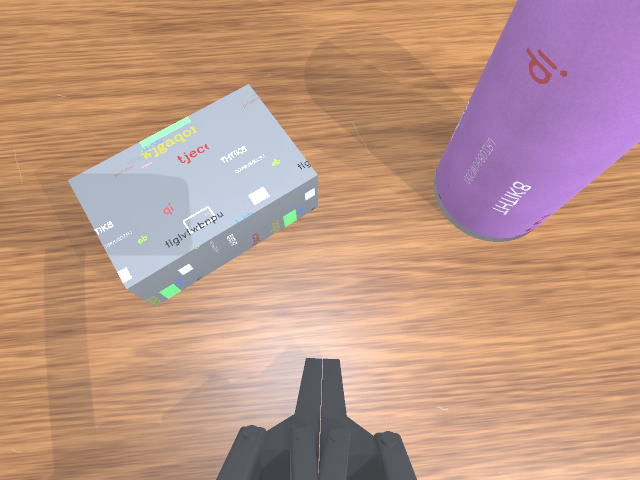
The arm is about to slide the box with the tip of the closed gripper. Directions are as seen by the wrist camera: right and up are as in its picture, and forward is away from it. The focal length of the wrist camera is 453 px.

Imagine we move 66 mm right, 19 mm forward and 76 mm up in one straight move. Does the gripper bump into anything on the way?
Yes

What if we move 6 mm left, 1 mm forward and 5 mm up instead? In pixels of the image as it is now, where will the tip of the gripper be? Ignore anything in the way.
(305, 366)
